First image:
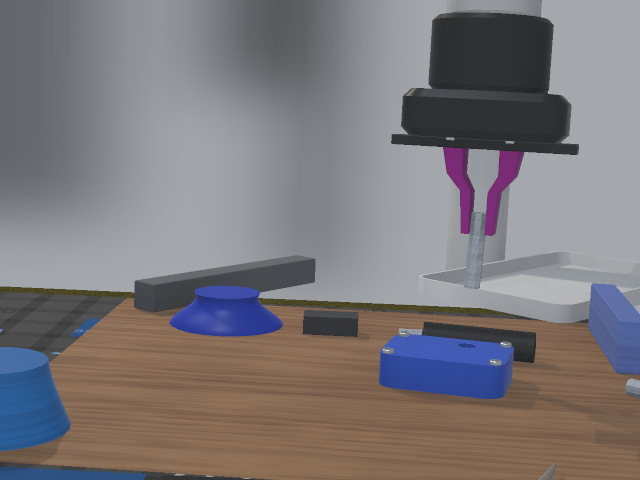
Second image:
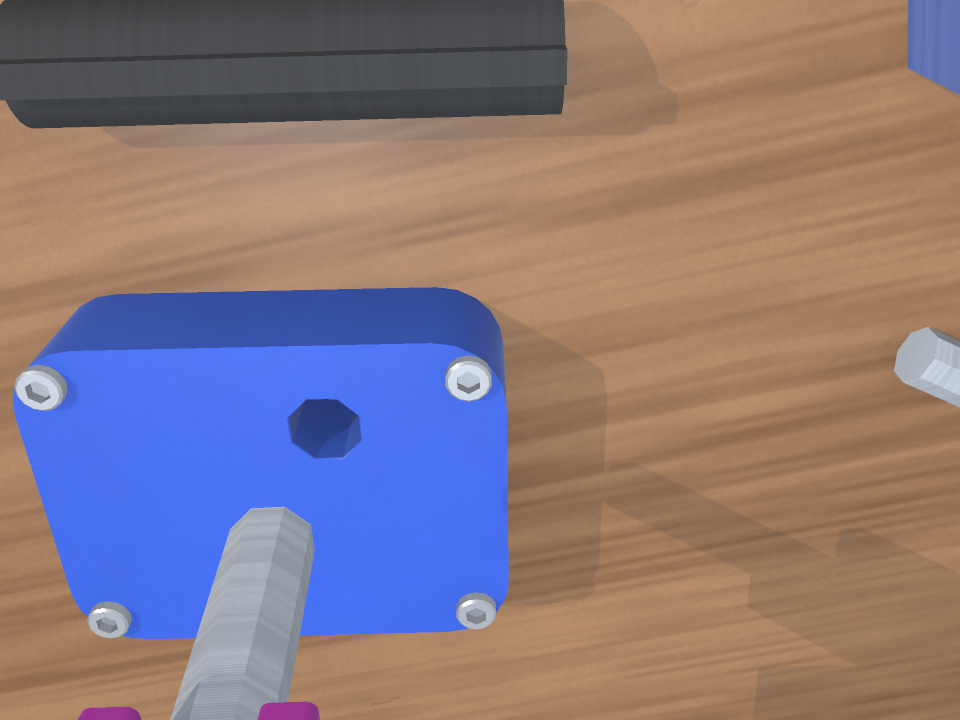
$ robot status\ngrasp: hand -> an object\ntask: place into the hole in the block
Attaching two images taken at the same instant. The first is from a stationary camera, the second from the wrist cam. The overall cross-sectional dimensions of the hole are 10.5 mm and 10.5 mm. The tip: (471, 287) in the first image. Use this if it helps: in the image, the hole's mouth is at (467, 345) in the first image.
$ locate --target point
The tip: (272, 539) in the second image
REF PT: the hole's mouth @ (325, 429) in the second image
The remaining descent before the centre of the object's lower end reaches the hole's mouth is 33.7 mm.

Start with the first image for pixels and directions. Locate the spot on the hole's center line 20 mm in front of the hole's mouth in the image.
(469, 312)
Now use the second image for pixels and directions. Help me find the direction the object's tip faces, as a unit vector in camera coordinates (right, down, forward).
[-0.06, -0.46, 0.89]
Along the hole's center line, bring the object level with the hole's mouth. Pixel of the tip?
(317, 389)
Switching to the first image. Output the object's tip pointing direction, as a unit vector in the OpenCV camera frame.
[-0.09, 0.99, 0.13]
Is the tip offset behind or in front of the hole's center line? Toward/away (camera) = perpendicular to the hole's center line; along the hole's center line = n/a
behind
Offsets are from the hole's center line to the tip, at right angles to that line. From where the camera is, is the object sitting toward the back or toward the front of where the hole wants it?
back
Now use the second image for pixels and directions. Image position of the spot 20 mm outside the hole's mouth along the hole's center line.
(303, 513)
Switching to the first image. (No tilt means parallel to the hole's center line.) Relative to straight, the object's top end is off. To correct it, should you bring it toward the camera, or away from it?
toward
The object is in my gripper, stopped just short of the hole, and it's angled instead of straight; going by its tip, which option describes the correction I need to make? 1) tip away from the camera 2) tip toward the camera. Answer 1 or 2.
1
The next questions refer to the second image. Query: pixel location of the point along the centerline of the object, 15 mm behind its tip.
(249, 633)
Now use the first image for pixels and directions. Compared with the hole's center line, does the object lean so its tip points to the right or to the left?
left
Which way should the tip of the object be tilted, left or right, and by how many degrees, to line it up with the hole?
Right, 3 degrees
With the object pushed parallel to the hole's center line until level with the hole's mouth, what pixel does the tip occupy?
(468, 342)
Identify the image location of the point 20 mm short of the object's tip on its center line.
(475, 254)
